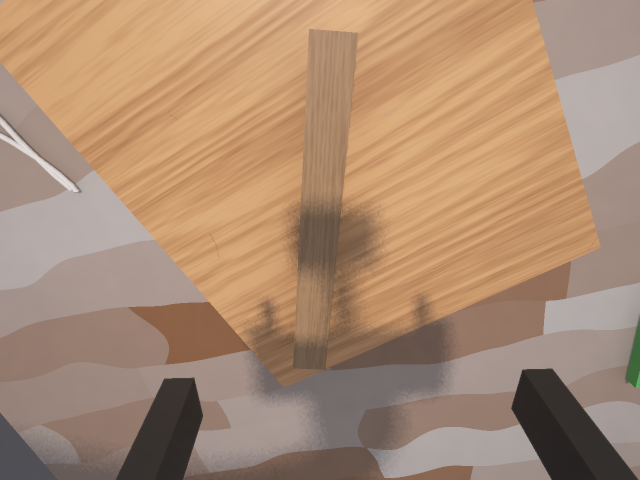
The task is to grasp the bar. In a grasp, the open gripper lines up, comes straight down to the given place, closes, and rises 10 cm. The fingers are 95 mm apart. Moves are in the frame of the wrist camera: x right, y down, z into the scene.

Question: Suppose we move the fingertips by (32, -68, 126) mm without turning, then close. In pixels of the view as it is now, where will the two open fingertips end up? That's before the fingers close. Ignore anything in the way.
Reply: (312, 206) and (460, 202)

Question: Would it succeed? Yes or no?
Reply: No

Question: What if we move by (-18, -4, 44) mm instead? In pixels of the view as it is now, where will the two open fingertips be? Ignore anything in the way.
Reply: (191, 341) and (417, 335)

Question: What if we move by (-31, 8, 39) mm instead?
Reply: (156, 373) and (389, 367)
